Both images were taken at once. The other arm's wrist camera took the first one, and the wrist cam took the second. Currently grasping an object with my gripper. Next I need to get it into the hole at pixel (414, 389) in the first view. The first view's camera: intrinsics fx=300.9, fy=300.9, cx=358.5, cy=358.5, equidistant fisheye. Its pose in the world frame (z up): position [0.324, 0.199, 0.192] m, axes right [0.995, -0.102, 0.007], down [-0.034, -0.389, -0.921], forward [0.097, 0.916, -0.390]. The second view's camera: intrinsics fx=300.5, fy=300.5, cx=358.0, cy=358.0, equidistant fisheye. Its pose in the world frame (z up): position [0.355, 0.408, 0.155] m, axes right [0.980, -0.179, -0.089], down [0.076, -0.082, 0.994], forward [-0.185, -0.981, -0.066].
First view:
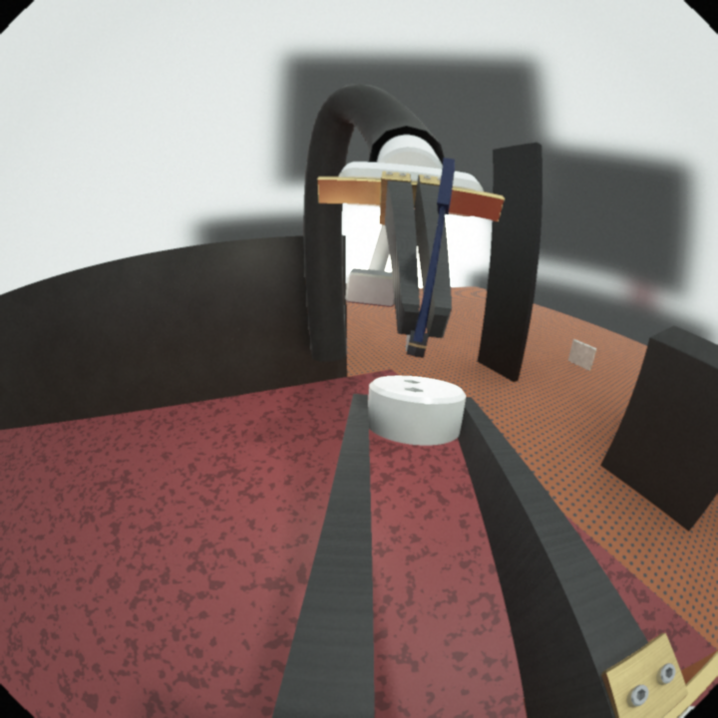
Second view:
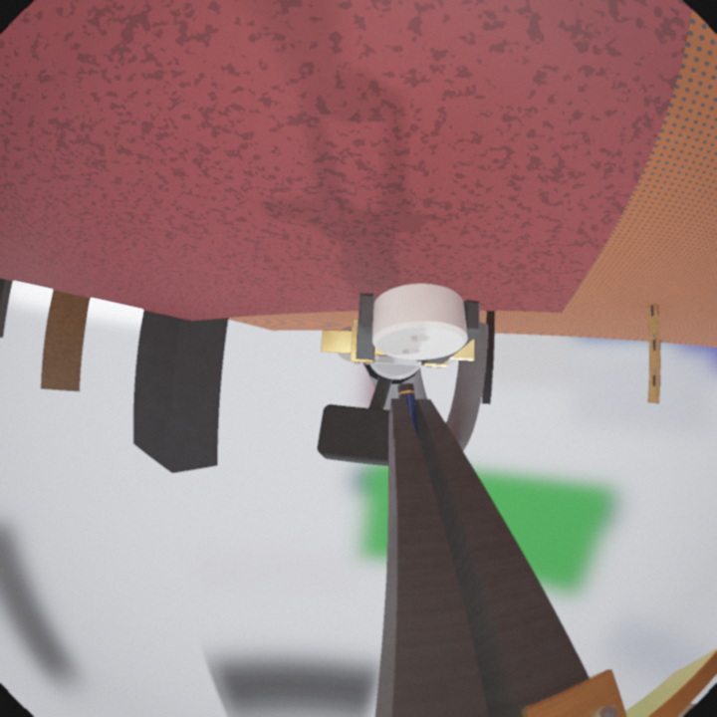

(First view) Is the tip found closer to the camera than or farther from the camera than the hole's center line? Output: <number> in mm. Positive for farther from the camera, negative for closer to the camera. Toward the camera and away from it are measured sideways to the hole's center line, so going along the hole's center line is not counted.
-5.1

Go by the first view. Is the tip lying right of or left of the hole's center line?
Left

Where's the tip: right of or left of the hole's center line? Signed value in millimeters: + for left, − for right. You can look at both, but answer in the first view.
1.0

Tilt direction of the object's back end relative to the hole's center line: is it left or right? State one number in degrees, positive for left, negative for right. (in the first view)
-7

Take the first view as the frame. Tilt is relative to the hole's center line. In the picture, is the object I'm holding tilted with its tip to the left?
Yes

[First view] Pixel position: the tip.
(415, 355)

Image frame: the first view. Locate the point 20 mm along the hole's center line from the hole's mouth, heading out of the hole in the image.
(420, 332)

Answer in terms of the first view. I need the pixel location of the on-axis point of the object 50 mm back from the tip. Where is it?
(442, 210)

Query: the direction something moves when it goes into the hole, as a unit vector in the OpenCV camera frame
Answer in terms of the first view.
[-0.08, 0.99, 0.14]

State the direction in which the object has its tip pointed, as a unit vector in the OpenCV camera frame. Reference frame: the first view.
[-0.19, 0.97, 0.15]

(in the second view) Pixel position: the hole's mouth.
(411, 351)

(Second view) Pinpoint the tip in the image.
(405, 384)

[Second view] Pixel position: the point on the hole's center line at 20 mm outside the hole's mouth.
(411, 400)

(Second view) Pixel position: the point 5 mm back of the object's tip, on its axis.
(406, 396)

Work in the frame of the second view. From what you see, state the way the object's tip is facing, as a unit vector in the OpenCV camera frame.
[-0.08, -0.94, 0.32]

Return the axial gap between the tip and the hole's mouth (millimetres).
12.5 mm

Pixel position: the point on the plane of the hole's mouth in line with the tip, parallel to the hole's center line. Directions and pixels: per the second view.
(405, 355)

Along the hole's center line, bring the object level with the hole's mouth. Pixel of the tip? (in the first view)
(411, 392)

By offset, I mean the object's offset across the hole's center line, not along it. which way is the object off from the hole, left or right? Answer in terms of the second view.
left

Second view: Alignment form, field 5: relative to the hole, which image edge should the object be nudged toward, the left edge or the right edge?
Right edge
